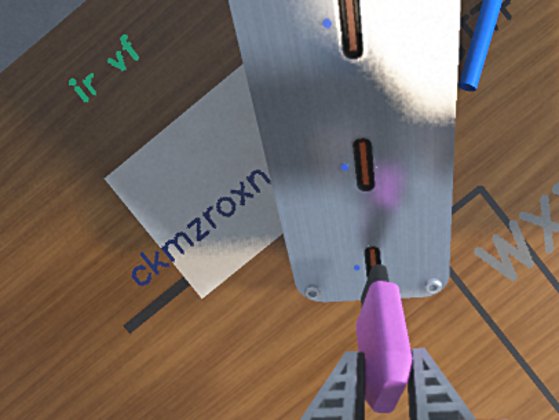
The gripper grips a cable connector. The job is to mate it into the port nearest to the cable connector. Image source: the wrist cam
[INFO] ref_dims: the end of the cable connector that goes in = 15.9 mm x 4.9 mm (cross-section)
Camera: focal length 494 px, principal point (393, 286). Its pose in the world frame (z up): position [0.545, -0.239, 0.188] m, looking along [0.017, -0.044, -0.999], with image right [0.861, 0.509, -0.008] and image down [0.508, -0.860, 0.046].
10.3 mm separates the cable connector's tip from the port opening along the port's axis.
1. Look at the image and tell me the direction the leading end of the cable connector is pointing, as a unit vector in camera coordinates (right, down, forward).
[-0.12, -0.66, 0.74]
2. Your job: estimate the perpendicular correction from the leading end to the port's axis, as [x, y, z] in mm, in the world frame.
[0.6, -1.1, -1.0]
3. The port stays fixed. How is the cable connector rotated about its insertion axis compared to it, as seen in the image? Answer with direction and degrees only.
clockwise 20.1 degrees
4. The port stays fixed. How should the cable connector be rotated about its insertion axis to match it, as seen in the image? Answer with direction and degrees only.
counterclockwise 20.1 degrees
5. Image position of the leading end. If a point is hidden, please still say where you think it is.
(373, 283)
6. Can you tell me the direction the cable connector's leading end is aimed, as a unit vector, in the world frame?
[-0.43, 0.47, -0.77]
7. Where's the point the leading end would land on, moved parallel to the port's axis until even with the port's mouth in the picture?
(373, 262)
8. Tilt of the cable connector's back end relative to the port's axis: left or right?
right
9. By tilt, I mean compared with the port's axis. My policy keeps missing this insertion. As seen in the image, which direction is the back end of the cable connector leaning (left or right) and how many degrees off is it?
Right, 5.5 degrees
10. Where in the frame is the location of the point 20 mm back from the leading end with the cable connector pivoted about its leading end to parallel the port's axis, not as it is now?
(373, 331)
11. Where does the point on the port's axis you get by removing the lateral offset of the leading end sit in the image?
(373, 287)
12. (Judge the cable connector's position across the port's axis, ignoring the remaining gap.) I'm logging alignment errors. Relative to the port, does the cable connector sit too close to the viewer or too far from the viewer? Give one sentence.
It sits too close to the viewer.
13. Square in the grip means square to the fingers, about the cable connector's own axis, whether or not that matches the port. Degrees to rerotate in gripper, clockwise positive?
-20.1°
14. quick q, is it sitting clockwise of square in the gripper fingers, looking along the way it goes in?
yes
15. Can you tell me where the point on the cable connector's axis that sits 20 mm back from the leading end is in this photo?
(380, 331)
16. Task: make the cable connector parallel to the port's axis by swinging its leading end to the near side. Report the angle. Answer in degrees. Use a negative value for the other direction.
-0.2
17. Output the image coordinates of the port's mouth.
(373, 266)
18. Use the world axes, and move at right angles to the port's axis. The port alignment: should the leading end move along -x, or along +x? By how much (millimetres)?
0.6 mm +x
